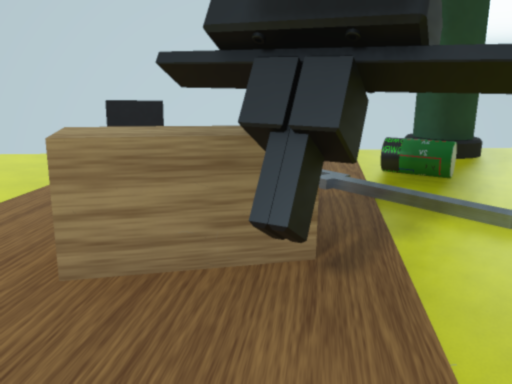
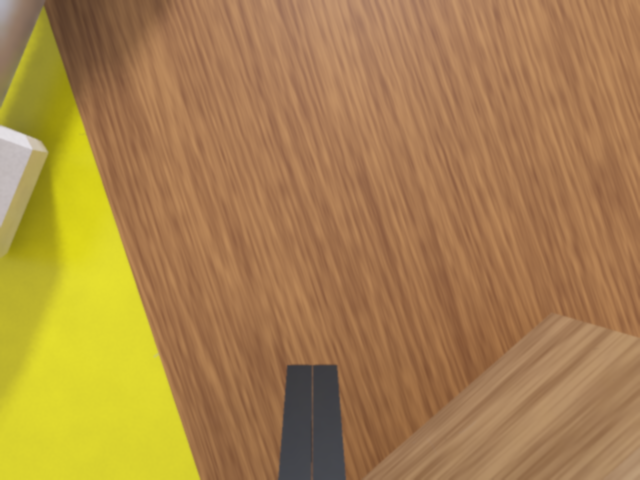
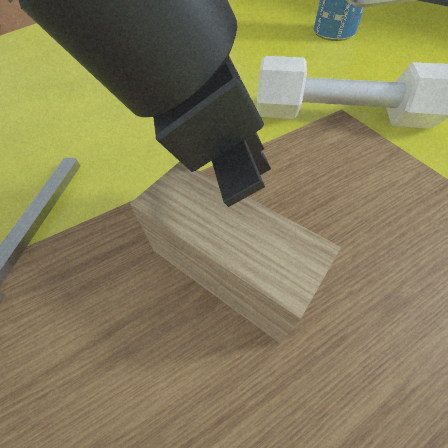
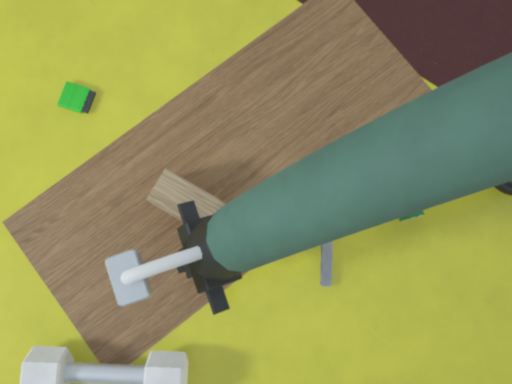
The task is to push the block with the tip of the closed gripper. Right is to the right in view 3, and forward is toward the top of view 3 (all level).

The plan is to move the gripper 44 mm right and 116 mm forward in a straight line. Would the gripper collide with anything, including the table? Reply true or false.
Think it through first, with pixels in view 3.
Path of the gripper's tip: (257, 170) to (291, 91)
Height above the table: 31 mm to 31 mm
After 105 mm, a finger hits the dumbbell at (294, 89).
Answer: true
